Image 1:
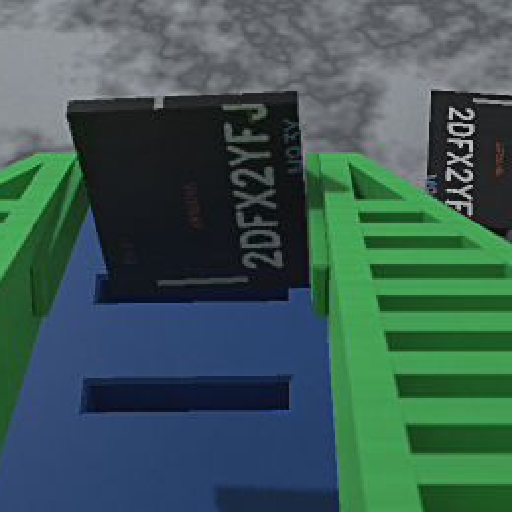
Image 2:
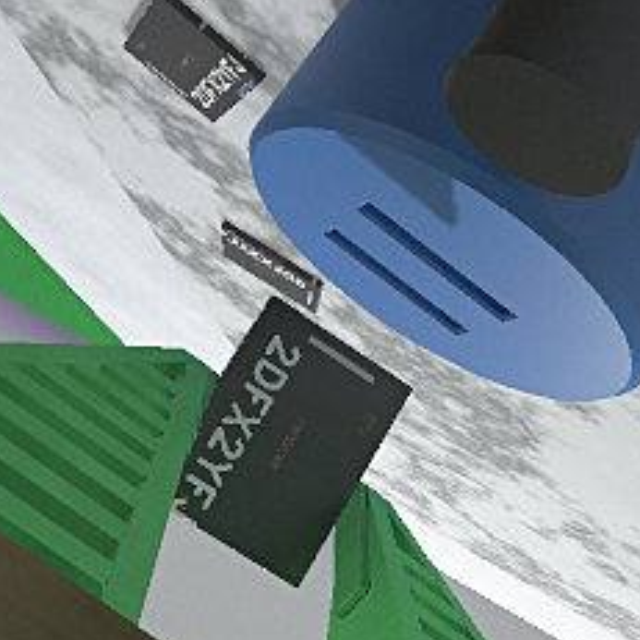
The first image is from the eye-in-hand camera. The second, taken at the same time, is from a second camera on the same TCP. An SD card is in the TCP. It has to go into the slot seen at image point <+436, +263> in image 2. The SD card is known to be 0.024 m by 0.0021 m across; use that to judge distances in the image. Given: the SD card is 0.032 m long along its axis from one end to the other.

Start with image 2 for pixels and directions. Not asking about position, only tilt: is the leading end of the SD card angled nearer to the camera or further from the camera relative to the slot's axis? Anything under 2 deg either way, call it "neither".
neither
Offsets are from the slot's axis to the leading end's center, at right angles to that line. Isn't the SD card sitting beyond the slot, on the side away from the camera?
Yes
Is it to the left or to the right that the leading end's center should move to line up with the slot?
right
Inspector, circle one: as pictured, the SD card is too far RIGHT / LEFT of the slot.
Left
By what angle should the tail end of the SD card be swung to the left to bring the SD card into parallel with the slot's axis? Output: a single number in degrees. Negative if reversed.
2
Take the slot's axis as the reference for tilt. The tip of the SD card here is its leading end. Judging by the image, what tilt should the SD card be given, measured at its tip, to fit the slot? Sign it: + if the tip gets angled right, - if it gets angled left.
2°
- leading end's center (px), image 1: (213, 285)
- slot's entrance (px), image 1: (187, 394)
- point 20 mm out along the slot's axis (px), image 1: (175, 302)
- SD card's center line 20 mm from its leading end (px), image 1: (194, 177)
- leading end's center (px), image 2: (342, 342)
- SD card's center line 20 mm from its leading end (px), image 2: (268, 464)
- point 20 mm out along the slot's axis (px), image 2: (360, 379)
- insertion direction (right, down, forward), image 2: [0.54, -0.80, 0.26]
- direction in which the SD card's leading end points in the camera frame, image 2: [0.50, -0.83, 0.25]
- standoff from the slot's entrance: 16 mm
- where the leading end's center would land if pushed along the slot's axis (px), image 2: (401, 253)
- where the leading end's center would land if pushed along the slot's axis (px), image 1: (220, 357)
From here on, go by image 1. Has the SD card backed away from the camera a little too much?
Yes
